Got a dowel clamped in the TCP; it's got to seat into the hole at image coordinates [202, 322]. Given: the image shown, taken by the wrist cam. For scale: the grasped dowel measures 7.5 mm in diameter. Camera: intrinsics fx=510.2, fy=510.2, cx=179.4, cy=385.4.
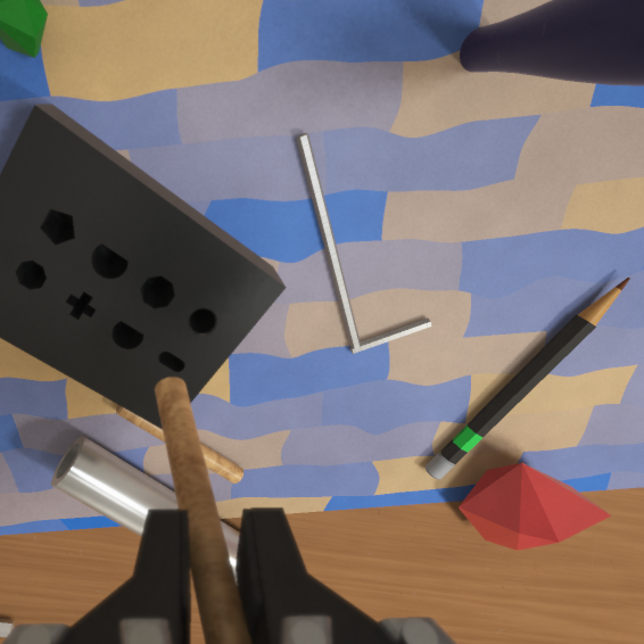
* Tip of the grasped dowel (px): [169, 385]
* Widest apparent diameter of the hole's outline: 27 px
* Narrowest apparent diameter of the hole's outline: 24 px
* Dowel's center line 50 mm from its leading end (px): [217, 595]
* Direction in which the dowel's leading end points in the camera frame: [-0.18, -0.73, 0.66]
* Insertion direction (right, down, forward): [-0.02, -0.49, 0.87]

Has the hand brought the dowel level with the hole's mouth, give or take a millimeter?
No
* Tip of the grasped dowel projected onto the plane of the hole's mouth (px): [169, 317]
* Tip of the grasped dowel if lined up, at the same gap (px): [213, 390]

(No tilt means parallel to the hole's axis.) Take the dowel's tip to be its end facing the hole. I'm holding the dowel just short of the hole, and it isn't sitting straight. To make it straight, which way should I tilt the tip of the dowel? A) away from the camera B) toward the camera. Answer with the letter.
A

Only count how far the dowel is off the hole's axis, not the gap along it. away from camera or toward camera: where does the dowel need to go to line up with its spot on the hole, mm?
away from camera, 2 mm

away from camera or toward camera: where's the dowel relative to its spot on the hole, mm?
toward camera, 2 mm

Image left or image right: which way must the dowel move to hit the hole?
Image right

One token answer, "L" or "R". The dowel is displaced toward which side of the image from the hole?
L

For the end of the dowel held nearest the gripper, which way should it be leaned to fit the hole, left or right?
left
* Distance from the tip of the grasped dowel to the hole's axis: 11 mm
